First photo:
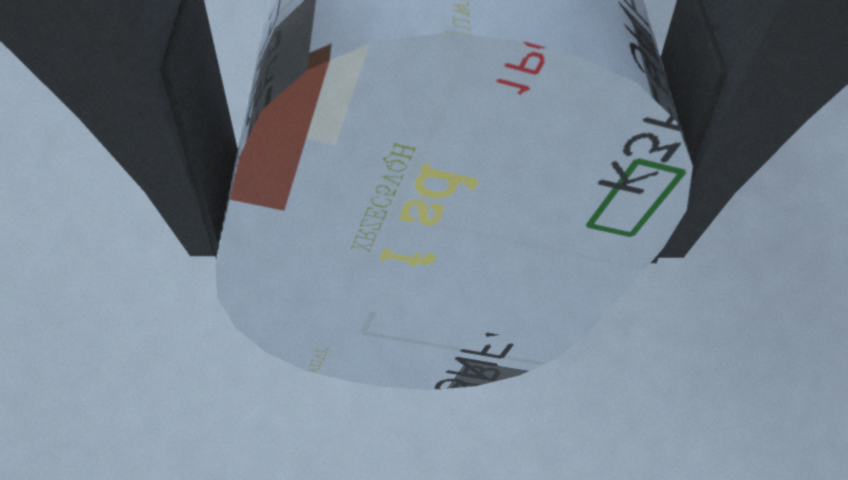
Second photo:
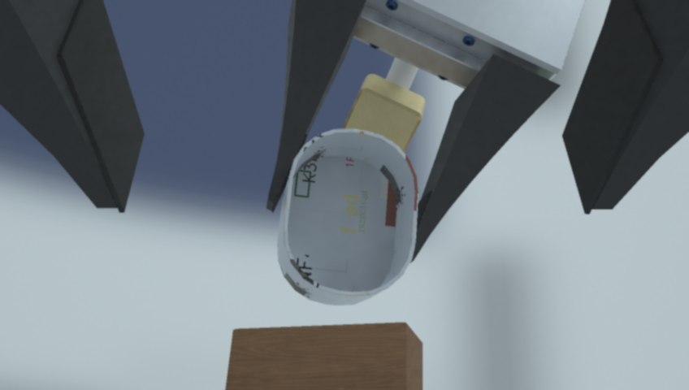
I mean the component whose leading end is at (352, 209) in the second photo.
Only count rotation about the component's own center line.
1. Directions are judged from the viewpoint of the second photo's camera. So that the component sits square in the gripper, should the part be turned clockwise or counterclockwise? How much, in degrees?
Clockwise, 18°
